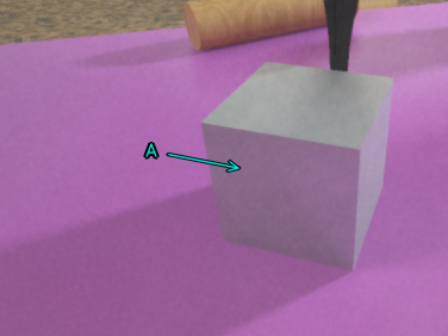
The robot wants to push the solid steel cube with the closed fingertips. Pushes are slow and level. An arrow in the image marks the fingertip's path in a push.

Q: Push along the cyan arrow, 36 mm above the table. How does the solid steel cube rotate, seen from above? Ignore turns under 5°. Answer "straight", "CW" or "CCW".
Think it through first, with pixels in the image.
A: The push goes from (168, 154) to (238, 168).
In the image, it goes mostly right.
The center of mass is at (307, 160). Projected to the push's height, it's at (306, 147).
The push's line passes below the center of mass.
Pushing right, below the center of mass, turns it counterclockwise.
Answer: CCW
